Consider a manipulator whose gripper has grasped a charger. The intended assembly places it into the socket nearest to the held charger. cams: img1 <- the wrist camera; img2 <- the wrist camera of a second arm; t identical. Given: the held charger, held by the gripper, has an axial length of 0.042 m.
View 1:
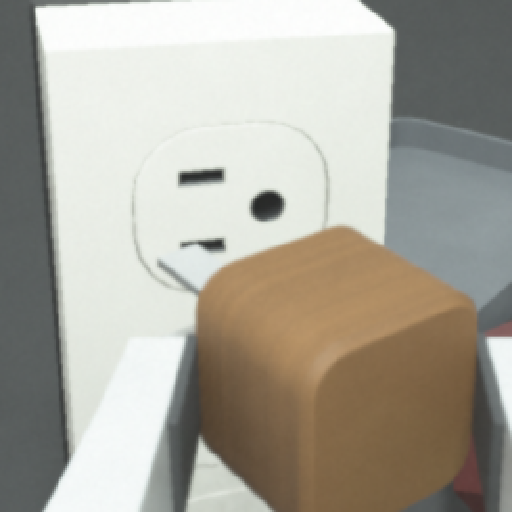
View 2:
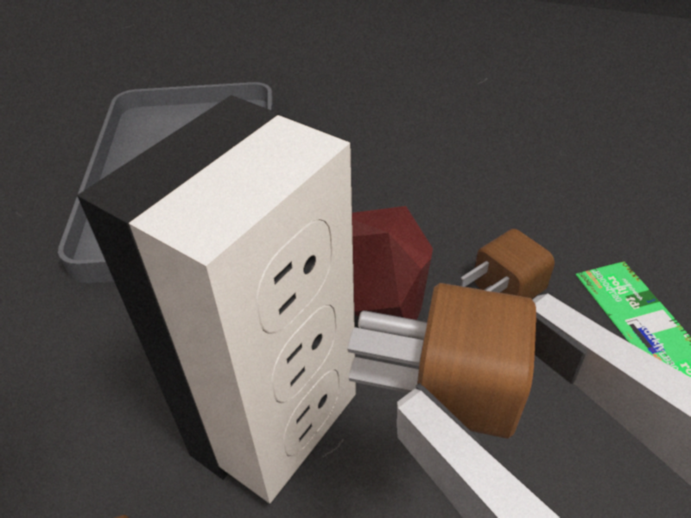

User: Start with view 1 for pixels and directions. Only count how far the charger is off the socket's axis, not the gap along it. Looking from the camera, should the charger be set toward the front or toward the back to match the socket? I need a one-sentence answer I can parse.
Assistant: It should be set toward the back.
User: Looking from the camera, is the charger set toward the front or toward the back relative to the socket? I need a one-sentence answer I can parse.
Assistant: It is set toward the front.
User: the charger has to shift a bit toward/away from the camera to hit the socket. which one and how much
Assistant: away, 4.2 mm
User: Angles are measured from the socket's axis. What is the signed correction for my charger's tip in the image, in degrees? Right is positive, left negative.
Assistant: 19.4°
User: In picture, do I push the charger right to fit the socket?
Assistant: Yes
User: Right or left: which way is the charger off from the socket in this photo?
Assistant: It's off to the left.
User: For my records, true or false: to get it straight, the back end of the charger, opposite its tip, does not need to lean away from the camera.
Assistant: True
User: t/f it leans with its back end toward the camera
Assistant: false
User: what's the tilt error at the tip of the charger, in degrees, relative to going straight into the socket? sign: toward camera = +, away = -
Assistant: +8.3°
